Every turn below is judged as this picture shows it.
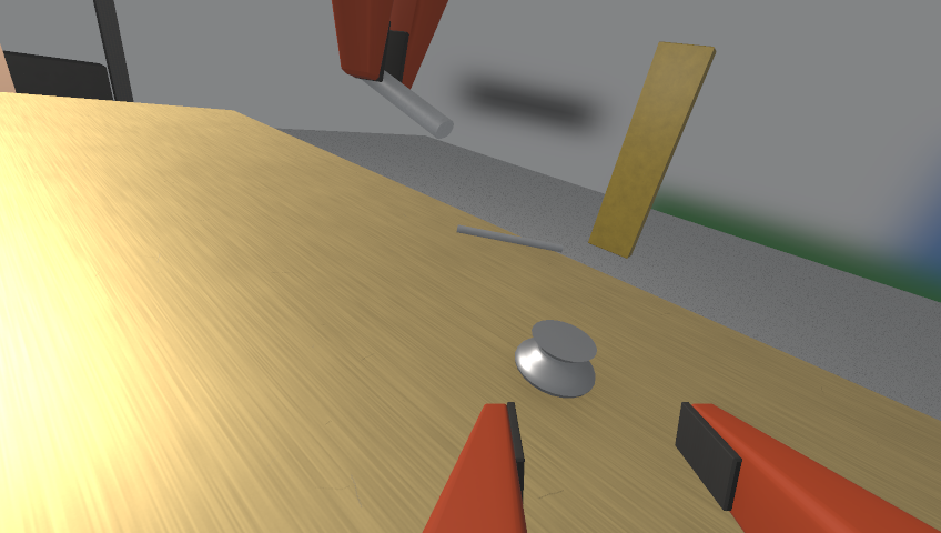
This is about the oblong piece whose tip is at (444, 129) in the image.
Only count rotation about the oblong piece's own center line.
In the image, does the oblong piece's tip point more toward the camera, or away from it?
toward

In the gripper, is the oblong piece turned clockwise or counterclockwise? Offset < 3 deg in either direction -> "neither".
counterclockwise
